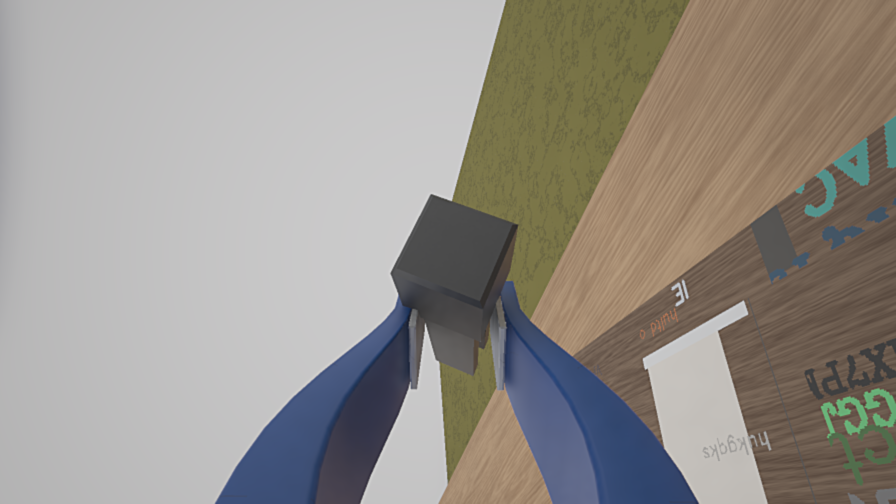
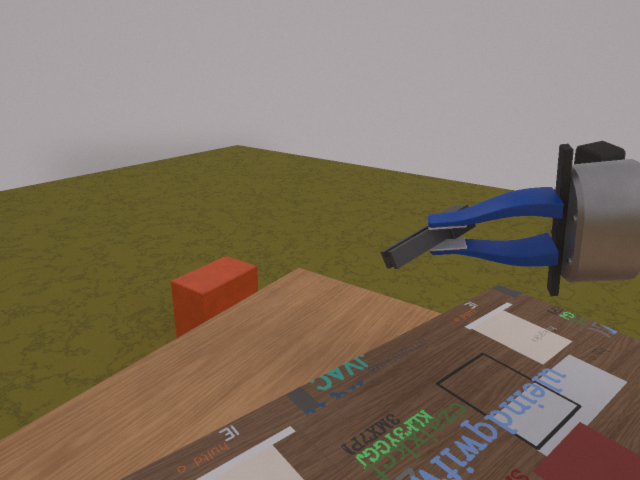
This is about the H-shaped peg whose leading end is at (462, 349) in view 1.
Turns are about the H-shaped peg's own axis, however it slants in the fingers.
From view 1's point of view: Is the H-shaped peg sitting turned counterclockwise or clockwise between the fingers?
clockwise

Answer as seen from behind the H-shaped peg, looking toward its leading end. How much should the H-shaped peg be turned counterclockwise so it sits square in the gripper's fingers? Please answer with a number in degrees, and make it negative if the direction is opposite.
23

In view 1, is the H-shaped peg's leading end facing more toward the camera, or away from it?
away
